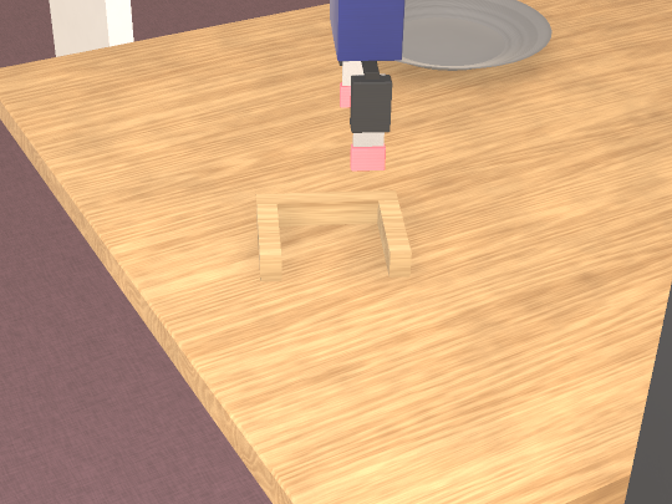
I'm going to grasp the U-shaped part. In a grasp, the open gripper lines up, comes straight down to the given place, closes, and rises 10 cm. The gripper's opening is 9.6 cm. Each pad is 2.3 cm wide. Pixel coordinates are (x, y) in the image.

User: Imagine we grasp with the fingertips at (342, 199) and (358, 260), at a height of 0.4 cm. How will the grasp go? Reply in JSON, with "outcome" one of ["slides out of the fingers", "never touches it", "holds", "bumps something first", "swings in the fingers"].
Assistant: {"outcome": "holds"}
